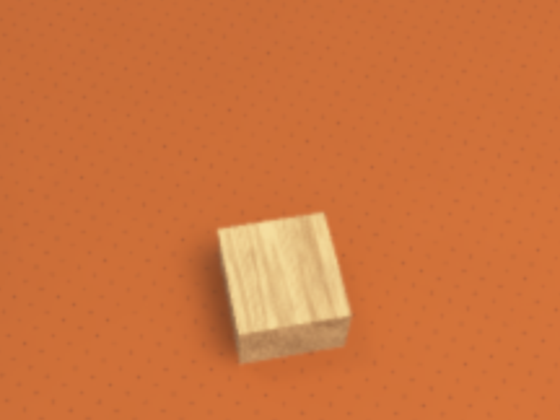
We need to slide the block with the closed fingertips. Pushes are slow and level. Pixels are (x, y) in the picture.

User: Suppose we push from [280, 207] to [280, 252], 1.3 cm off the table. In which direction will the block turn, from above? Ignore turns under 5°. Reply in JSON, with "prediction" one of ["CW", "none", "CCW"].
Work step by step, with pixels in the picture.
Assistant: In the picture, it goes mostly down.
The center of mass is at [281, 288].
The push's line passes through the center of mass.
Pushing down, through the center of mass, slides it with almost no turn.
Answer: {"prediction": "none"}
